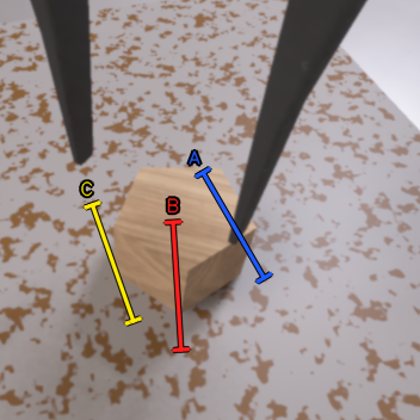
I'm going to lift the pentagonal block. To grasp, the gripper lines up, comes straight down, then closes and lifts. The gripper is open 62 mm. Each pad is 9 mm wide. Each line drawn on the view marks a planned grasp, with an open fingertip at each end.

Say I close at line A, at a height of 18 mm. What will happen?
It's held firmly, and lifts cleanly.
